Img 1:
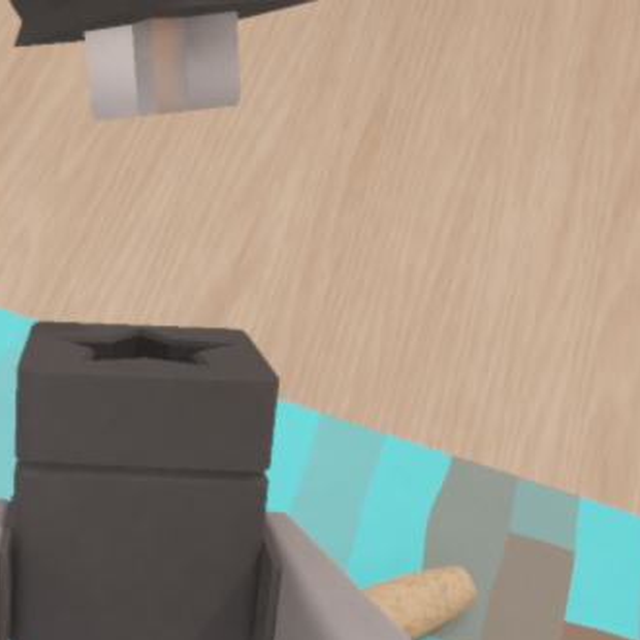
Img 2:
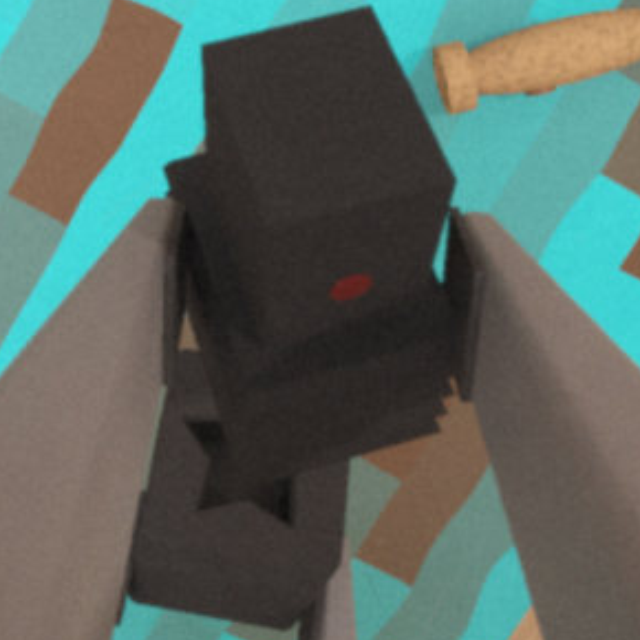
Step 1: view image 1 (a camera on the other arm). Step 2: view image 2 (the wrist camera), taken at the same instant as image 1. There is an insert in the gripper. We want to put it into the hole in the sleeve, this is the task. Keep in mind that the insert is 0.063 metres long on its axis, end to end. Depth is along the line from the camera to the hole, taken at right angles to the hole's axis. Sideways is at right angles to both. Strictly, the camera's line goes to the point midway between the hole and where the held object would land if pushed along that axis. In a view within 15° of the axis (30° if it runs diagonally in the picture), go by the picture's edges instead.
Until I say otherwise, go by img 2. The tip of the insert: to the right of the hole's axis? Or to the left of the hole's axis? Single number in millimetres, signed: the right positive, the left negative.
1.1
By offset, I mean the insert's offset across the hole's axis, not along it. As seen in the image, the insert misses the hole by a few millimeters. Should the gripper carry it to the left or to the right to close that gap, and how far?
To the left, 1.1 mm
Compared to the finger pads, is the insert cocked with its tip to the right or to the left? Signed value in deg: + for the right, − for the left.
0
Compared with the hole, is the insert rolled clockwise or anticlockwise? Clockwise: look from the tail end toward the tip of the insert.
anticlockwise
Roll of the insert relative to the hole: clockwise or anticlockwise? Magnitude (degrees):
anticlockwise, 25 degrees
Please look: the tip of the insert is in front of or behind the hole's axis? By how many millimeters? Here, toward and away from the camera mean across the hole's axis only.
behind, 1.9 mm
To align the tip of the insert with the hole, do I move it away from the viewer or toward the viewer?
toward
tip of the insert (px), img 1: [168, 113]
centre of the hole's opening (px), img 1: [142, 346]
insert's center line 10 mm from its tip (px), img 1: [162, 28]
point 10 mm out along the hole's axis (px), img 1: [147, 270]
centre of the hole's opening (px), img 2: [254, 454]
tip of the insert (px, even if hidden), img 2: [296, 374]
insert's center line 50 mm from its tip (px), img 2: [316, 180]
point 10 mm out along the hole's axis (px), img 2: [263, 432]
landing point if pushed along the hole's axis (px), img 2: [264, 447]
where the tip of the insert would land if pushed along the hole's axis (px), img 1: [153, 344]
